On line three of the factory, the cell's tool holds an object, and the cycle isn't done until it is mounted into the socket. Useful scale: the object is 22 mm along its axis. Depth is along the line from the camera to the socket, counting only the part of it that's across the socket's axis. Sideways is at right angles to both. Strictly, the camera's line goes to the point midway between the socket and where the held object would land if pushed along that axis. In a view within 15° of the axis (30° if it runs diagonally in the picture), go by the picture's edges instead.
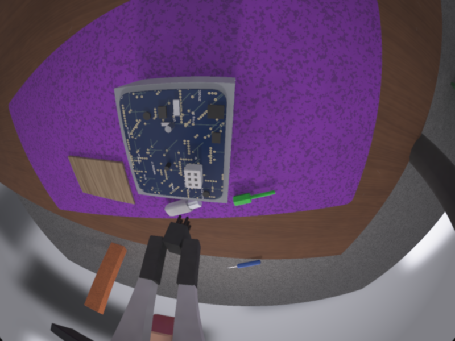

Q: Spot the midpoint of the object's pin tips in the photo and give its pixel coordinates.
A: (185, 220)

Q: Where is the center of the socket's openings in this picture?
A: (192, 179)

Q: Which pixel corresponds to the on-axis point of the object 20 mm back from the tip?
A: (174, 246)

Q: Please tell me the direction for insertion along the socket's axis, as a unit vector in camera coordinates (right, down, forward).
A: [0.05, -0.56, 0.83]

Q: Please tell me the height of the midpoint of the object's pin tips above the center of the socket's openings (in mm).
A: 32.4 mm

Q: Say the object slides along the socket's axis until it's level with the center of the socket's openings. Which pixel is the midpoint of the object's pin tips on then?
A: (194, 189)

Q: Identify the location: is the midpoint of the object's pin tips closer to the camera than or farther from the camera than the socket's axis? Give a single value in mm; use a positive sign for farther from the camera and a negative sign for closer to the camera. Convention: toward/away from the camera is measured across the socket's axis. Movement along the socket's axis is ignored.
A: +9.2

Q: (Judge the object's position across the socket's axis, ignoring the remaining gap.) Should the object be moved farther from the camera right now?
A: No

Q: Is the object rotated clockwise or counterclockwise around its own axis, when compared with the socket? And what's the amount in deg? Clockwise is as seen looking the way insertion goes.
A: counterclockwise, 2 deg

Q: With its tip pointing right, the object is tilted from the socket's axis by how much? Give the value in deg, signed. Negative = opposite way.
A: +6

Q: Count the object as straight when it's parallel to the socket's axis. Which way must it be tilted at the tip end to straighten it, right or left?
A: left

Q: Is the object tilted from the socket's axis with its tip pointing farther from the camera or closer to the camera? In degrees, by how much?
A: closer, 8 deg
